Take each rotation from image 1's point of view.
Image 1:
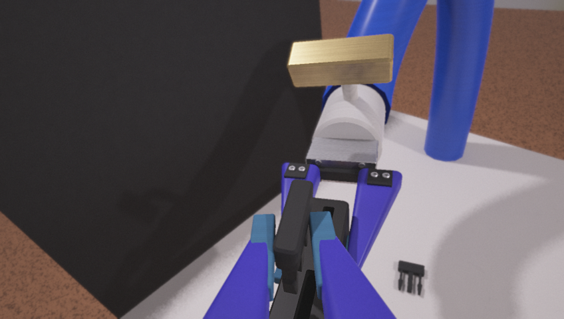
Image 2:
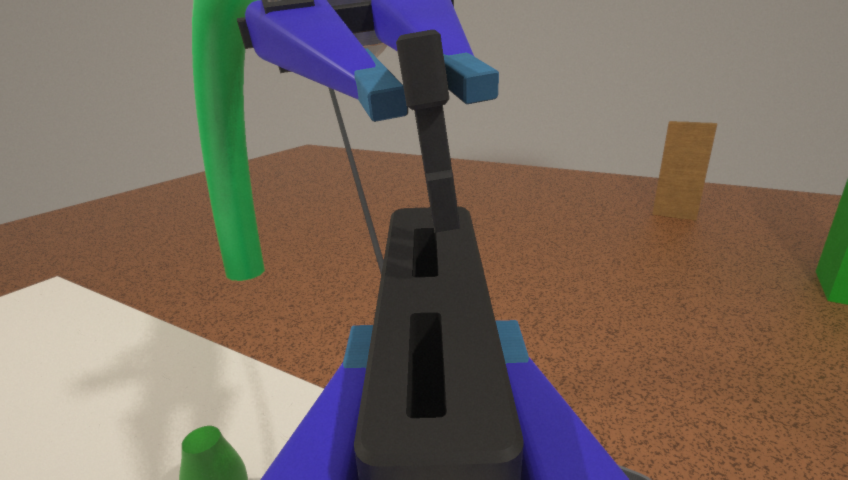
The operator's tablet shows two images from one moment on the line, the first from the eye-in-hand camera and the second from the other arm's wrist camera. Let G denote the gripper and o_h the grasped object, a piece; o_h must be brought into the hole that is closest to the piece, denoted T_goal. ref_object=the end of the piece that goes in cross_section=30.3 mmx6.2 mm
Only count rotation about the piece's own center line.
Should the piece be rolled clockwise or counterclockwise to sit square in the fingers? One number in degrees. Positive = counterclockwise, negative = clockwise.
15
